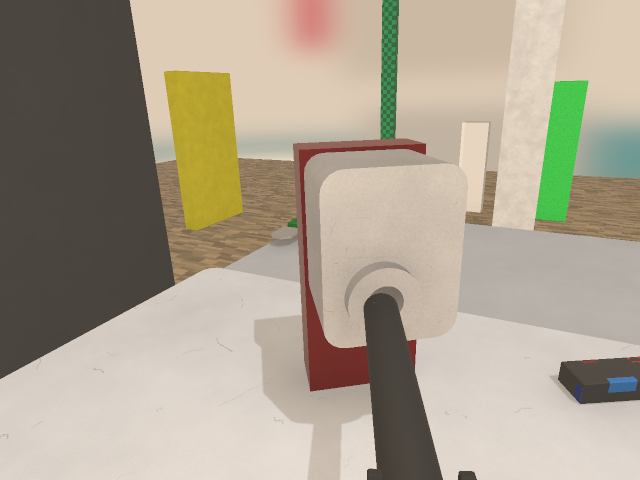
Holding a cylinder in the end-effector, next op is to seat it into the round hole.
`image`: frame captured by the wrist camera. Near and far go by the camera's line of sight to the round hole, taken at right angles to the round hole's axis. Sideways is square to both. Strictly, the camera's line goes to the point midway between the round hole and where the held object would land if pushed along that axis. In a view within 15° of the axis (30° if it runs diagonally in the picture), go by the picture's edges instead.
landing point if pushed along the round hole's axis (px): (378, 305)
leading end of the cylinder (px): (380, 308)
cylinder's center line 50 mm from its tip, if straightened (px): (448, 418)

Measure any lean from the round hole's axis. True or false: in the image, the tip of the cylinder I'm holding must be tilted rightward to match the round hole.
False

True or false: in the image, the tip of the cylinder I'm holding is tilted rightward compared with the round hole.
True

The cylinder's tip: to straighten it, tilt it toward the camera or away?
Toward, by 8°.

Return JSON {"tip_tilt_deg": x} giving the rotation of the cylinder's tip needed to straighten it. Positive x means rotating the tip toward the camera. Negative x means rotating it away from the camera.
{"tip_tilt_deg": 8}
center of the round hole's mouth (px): (385, 303)
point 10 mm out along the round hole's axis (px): (395, 318)

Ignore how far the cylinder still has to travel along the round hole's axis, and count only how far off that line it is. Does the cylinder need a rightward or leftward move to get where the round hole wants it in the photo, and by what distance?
Rightward, 2 mm

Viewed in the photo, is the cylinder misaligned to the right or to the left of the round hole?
Left
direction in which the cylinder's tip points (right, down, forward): [0.05, -0.30, 0.95]
